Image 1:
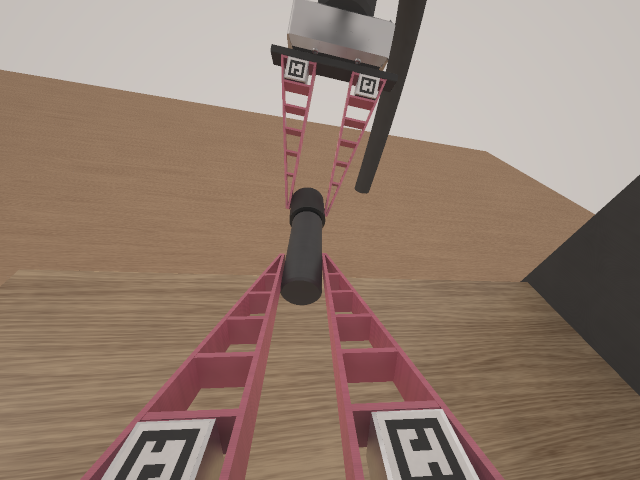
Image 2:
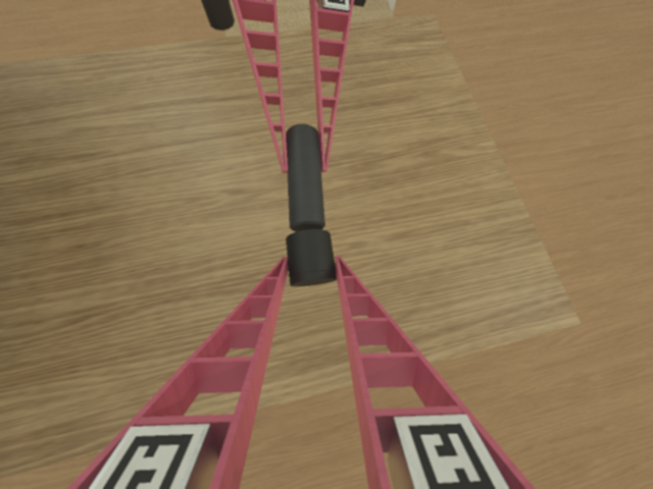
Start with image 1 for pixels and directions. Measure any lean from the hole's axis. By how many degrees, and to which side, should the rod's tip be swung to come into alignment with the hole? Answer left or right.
3 degrees, left
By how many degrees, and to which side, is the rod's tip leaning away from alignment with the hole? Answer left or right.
3 degrees, right
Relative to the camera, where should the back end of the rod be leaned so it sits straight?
Away from the camera
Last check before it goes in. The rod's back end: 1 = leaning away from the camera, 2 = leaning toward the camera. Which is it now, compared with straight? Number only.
2
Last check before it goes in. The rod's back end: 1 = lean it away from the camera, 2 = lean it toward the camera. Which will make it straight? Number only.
1
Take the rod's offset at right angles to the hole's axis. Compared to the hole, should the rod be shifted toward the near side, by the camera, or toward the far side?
Toward the far side, 1.9 mm.
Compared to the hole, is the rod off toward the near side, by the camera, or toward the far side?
Toward the near side, 1.9 mm.
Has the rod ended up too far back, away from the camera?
No
